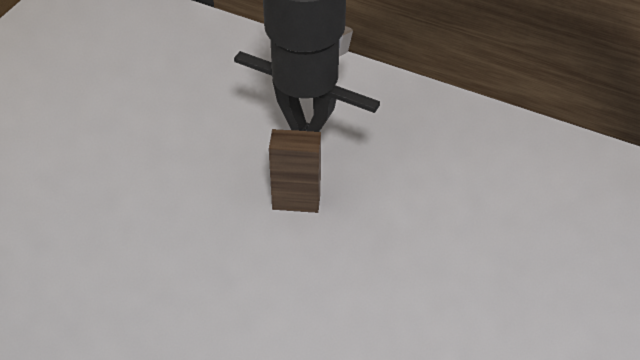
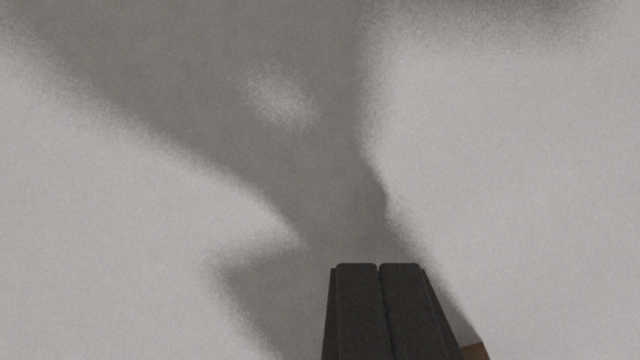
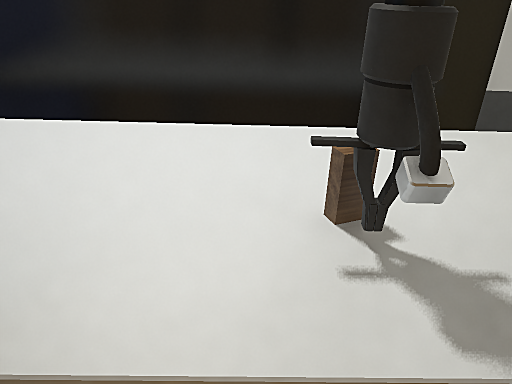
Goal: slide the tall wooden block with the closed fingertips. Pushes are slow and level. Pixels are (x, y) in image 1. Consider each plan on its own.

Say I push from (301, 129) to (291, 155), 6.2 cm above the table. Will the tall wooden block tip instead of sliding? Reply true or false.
true

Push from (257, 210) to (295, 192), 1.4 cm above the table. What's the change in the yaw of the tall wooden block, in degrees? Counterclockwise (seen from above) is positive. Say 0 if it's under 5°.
-14

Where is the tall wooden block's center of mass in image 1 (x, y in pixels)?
(295, 172)
